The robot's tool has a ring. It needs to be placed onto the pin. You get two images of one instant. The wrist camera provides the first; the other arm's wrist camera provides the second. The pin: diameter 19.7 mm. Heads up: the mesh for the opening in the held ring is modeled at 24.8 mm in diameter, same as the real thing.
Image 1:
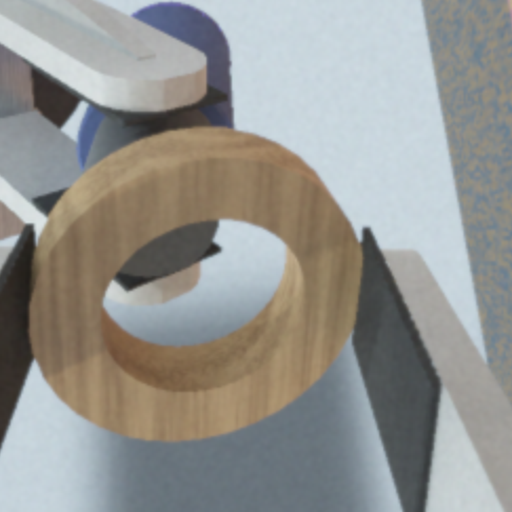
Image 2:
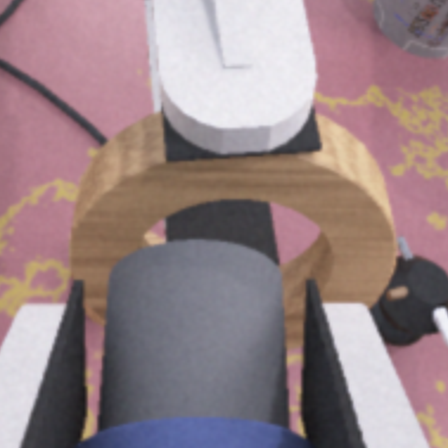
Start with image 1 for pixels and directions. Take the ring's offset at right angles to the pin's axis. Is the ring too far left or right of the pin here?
right

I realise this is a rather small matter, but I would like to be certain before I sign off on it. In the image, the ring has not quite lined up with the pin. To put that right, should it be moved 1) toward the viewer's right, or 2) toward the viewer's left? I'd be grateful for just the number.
2

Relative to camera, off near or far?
Far

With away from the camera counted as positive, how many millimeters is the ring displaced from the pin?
4.2 mm

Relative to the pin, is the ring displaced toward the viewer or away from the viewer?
Away from the viewer

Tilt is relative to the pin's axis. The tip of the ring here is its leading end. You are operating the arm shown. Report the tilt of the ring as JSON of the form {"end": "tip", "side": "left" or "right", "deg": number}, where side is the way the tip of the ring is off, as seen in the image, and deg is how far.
{"end": "tip", "side": "left", "deg": 10.9}

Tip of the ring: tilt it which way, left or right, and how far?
10.9° to the right
